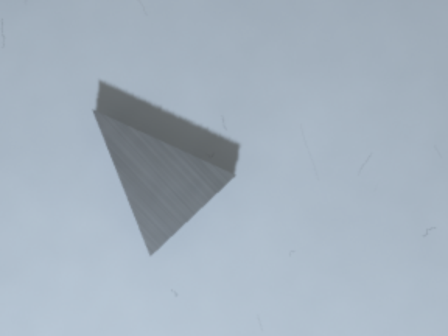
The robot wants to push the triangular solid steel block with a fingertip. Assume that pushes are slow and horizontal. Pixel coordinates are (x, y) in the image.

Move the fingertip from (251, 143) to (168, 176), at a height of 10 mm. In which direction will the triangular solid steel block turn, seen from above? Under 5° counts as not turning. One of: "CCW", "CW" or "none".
CW
